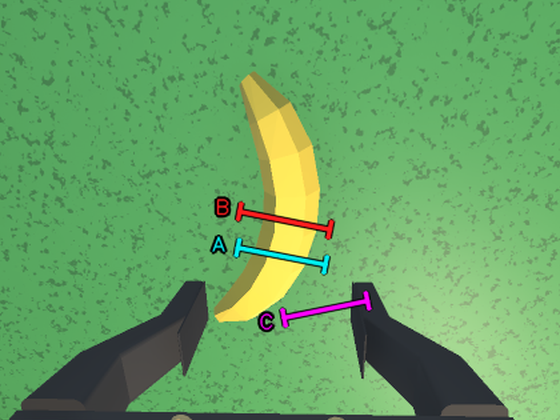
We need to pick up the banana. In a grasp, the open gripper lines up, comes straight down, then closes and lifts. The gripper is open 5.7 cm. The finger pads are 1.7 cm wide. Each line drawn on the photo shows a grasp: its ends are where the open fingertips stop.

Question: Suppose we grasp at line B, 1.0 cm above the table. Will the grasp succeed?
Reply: Yes.
